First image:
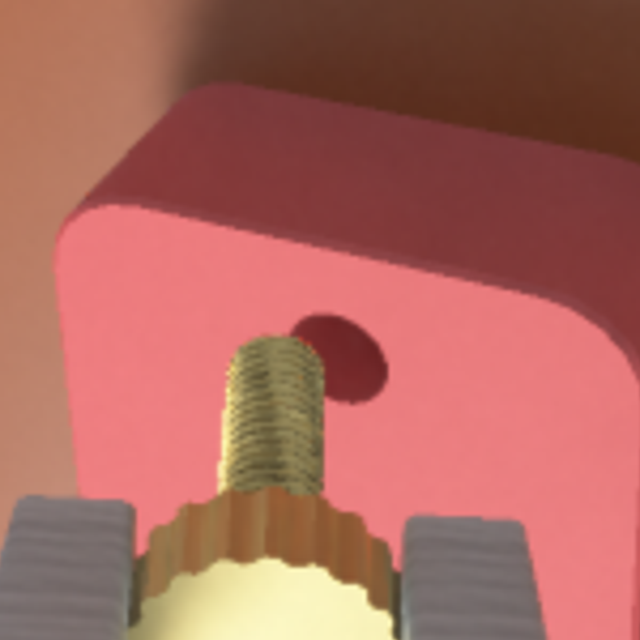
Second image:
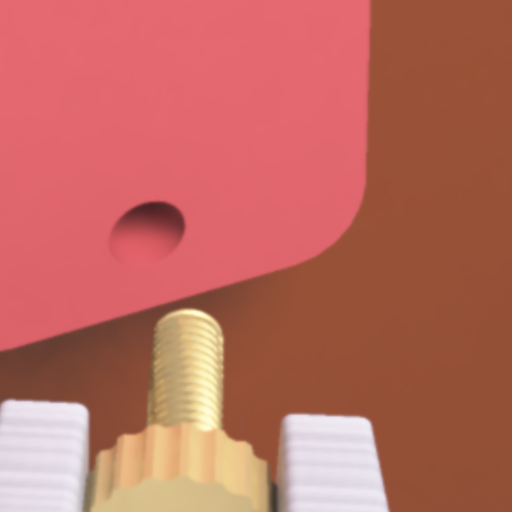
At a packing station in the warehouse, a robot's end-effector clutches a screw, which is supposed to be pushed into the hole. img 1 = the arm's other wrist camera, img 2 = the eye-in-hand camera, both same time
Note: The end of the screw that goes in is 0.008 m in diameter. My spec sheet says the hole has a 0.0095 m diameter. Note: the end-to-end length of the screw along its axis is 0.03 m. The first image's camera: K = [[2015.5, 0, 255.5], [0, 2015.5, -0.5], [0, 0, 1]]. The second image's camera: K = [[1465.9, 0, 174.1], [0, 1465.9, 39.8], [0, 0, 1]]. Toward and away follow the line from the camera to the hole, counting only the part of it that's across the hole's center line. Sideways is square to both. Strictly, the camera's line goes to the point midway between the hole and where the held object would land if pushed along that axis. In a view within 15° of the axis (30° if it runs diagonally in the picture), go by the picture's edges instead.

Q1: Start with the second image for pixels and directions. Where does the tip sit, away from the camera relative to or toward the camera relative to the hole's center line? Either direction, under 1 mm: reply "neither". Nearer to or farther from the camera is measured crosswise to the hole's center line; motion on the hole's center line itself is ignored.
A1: away
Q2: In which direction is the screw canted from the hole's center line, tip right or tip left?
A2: right
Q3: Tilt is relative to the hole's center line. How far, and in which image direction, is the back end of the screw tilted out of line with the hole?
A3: 20° to the left
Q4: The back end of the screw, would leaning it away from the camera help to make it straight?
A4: Yes
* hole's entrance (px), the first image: (337, 359)
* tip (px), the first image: (276, 369)
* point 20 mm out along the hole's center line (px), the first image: (239, 505)
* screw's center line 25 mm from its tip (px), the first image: (266, 603)
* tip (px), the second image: (188, 334)
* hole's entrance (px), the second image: (147, 234)
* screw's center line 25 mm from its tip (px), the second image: (180, 506)
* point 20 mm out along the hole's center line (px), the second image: (211, 347)
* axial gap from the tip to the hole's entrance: 10.8 mm
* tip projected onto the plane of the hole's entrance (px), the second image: (155, 275)
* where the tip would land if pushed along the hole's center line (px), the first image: (328, 295)
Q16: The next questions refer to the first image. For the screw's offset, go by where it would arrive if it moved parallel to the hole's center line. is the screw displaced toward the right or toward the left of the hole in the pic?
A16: toward the left
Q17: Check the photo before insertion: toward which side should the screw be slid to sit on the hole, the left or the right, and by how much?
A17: The right, 3.7 mm
